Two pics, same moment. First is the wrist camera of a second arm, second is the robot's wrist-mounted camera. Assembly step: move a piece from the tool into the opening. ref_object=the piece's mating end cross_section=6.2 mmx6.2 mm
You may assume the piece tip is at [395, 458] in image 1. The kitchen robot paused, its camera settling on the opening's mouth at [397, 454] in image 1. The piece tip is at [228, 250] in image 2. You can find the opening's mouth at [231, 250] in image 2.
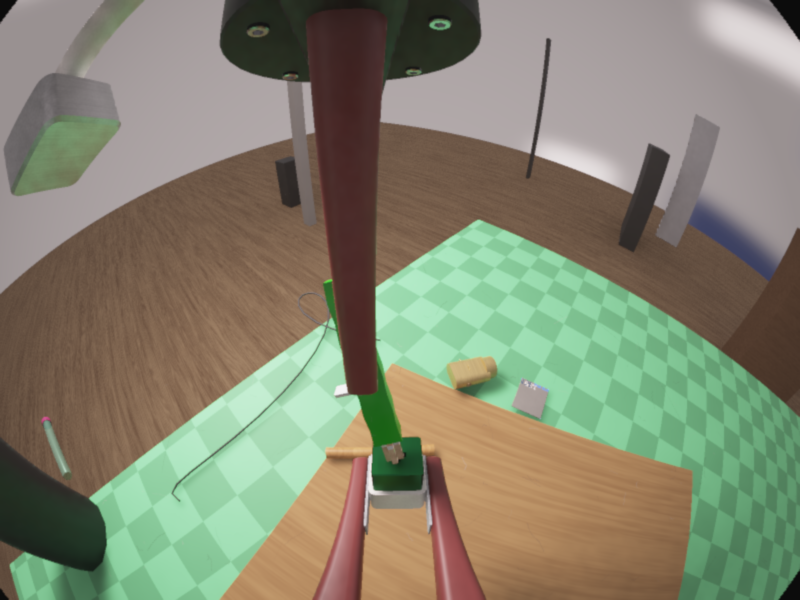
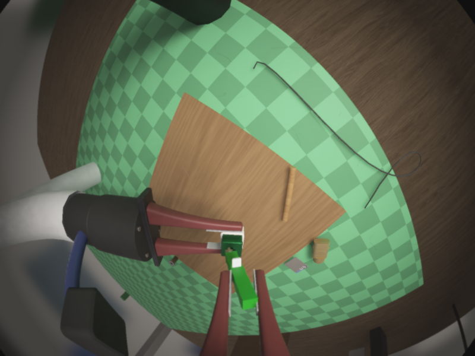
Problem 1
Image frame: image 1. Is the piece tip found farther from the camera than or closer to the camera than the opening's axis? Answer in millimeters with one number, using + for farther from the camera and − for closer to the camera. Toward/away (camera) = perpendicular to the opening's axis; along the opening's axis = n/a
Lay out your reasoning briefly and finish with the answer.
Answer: Image 1: tip at [395, 458], opening at [397, 454]
Image 2: tip at [228, 250], opening at [231, 250]
Let g be the gap along the axis, d the offset away from image 1's camera, and s the offset to the right in image 1
s ≈ -0.7 mm
In image 1 it looks -1.4 mm out along the axis: 0.62 g + 0.79 d = -1.4
In image 2 it looks -2.6 mm across the axis (right is positive): 1.0 d - 0.03 s = -2.6
Solving: g = 1.1 mm, d = -2.6 mm
Answer: -2.6

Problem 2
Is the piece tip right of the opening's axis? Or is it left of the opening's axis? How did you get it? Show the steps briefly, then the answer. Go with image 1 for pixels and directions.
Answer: Tip at [395, 458], opening at [397, 454]
Gap along the axis ≈ 1.0 mm
Pushed straight in, it lands at [395, 460]
Its miss has a component of 1.9 px left
Scale that way ≈ 2.77 px/mm
Offset = 1.9 / 2.77 = 0.7 mm
Answer: left

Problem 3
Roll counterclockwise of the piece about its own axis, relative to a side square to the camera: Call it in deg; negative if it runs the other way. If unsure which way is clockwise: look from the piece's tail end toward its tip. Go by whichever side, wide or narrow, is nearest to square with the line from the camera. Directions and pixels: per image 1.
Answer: -9

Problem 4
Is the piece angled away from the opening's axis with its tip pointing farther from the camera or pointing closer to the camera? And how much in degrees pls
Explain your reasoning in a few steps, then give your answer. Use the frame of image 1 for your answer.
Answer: Tip at [395, 458]
20 mm back along its center line: [380, 413]
If it were straight, that would be at [394, 420]
The difference has a component of 9.3 px farther from the camera
At about 2.15 px/mm, that's 9.3 / 2.15 = 4.3 mm
Its tail end leans asin(4.3 / 20) = 12° that way, so its tip points closer to the camera
Answer: closer, 12 degrees

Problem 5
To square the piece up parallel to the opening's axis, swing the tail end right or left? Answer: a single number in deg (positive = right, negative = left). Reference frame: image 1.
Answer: 14
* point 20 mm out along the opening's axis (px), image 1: [396, 417]
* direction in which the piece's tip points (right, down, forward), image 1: [0.25, 0.95, 0.18]
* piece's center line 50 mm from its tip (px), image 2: [243, 287]
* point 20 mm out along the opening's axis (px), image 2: [231, 267]
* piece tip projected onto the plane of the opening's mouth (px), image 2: [228, 249]
